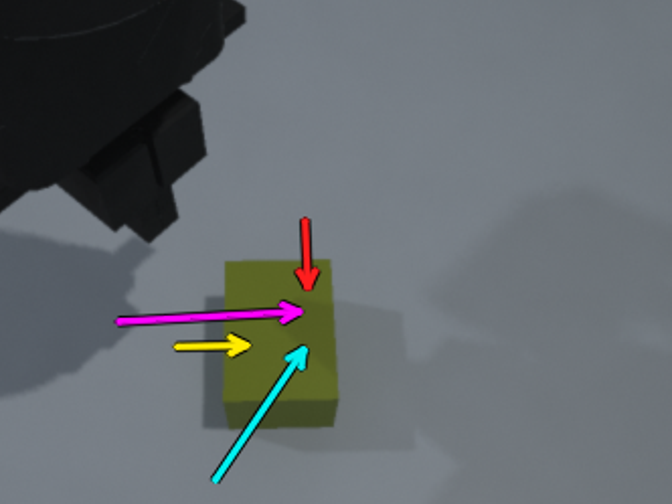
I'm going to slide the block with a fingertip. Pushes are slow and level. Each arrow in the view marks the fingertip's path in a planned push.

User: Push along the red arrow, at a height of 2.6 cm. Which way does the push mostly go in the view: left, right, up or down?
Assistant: down

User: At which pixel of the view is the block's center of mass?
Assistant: (279, 344)

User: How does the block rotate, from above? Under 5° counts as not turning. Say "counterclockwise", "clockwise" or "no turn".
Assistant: clockwise
